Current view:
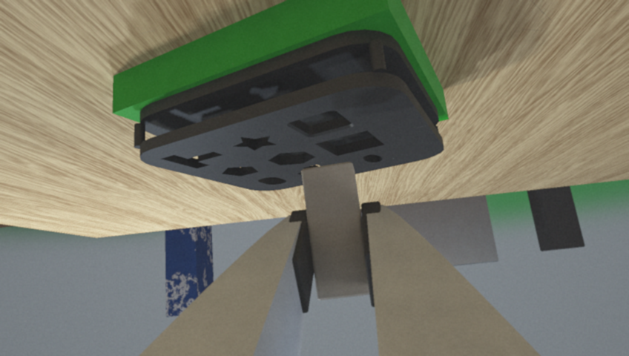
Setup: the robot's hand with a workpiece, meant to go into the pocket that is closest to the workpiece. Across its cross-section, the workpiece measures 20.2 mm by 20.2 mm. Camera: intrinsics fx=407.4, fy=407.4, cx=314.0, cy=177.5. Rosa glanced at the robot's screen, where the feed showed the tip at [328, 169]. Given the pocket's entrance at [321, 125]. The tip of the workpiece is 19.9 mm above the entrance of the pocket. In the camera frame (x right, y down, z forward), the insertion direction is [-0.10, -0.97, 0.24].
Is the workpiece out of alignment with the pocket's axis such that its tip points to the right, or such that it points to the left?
left
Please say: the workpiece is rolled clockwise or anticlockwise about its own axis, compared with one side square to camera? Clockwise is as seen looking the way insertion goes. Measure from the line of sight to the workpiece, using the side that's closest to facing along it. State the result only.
anticlockwise
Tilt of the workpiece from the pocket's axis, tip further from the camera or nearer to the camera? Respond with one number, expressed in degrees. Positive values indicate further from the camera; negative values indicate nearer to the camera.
-4
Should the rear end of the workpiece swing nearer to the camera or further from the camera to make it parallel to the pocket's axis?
nearer
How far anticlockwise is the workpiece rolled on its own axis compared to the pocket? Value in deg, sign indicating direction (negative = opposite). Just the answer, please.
-18
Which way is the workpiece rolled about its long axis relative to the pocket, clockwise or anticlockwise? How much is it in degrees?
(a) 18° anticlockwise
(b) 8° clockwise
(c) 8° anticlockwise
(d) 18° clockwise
d
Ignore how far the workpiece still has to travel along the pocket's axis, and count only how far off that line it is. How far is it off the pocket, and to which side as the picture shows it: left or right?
1 mm to the right
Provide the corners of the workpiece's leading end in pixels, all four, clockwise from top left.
[302, 169], [350, 161], [353, 170], [309, 176]
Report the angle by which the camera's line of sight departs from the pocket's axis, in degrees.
69°
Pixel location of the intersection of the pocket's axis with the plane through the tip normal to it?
[326, 170]
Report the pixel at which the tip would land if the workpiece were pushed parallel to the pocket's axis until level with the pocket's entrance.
[323, 124]
